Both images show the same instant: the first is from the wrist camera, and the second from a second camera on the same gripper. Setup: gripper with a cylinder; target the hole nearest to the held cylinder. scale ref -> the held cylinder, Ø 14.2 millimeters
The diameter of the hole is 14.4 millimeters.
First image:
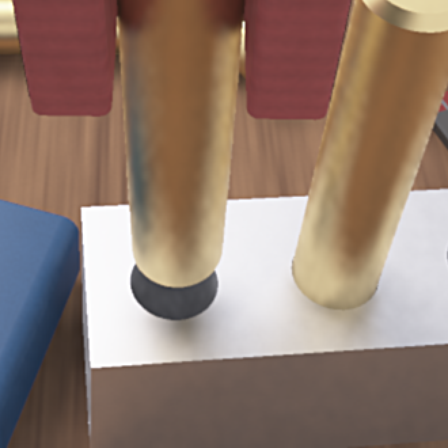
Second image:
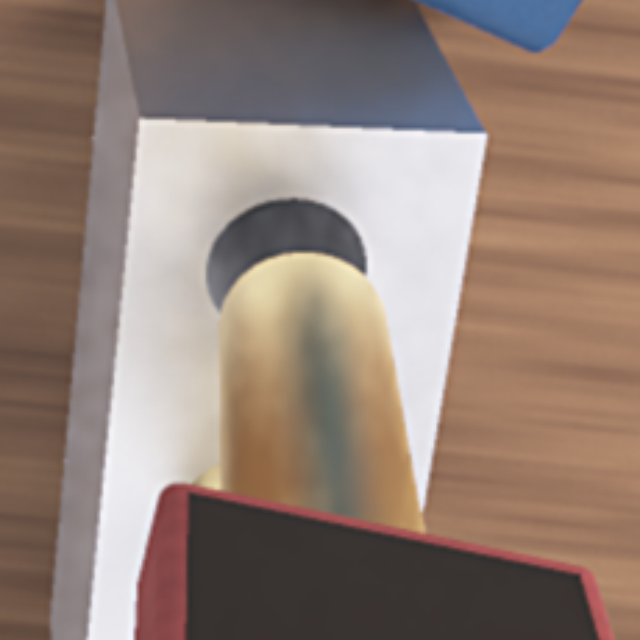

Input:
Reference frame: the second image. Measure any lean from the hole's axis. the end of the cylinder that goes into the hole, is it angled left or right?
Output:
right
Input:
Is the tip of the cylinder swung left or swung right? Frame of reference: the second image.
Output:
It's swung right.
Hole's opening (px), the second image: (286, 270)
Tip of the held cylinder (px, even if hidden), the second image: (302, 321)
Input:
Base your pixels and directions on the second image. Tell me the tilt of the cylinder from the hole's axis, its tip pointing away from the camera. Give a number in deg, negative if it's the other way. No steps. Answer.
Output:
6
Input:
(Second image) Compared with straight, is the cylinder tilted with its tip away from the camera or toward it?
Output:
It's tilted with its tip away from the camera.
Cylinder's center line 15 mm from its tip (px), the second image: (310, 408)
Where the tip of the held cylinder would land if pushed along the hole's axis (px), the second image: (286, 270)
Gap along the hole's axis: 8.7 mm
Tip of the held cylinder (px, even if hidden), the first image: (177, 249)
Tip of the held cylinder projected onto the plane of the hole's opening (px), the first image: (174, 281)
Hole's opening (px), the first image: (174, 281)
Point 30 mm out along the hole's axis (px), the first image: (186, 161)
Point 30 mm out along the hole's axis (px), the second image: (347, 468)
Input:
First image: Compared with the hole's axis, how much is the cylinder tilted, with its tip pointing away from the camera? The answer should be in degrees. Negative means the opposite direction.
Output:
8
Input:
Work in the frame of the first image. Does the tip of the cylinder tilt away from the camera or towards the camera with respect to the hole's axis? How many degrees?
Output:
8° away
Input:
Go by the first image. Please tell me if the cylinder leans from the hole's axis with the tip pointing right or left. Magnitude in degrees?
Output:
2° right
